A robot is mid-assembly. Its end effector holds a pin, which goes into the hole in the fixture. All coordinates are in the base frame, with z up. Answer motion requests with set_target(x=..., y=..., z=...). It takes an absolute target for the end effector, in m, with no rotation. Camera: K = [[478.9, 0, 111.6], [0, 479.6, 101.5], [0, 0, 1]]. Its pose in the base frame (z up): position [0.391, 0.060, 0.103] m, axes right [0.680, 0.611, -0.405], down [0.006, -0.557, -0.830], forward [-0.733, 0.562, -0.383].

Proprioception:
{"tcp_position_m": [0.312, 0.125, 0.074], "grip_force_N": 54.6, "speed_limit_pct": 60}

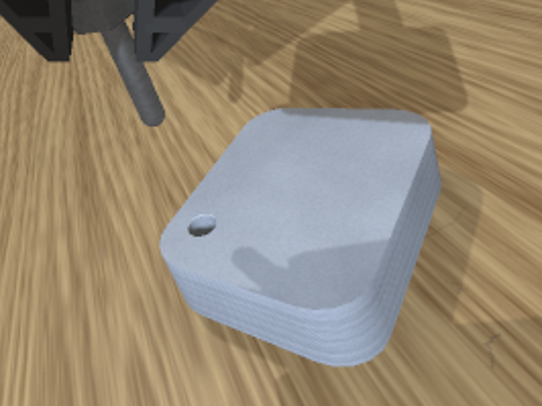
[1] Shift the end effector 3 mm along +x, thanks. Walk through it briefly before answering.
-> Now at [0.312, 0.125, 0.074]
Move by [0.003, 0.000, 0.000]
x: 0.312 + 0.003 = 0.315
y: 0.125 + 0.000 = 0.125
z: 0.074 + 0.000 = 0.074
Final answer: set_target(x=0.315, y=0.125, z=0.074)
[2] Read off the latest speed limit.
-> 60%
